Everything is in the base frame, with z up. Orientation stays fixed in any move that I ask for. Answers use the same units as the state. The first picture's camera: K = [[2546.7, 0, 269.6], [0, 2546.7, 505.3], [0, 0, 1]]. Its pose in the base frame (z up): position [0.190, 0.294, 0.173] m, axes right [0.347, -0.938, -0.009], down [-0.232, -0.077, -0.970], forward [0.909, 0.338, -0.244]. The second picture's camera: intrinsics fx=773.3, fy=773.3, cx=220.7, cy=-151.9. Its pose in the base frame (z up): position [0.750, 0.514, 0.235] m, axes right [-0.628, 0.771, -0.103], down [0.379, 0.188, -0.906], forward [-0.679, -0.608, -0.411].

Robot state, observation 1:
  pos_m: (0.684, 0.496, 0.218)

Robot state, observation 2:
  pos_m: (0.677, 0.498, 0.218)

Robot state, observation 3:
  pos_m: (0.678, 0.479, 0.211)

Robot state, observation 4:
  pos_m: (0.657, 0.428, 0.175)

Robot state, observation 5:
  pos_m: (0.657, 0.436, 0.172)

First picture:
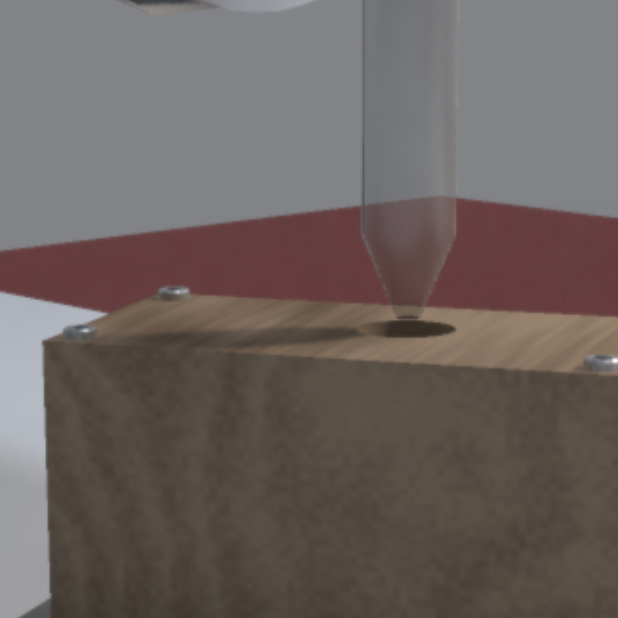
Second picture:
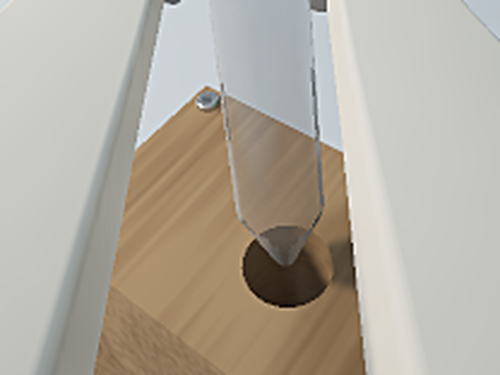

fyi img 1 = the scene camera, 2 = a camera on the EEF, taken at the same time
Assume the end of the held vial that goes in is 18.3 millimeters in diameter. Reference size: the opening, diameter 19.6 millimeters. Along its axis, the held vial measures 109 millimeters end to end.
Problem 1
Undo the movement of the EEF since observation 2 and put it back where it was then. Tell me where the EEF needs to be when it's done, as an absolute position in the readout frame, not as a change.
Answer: (0.677, 0.498, 0.218)
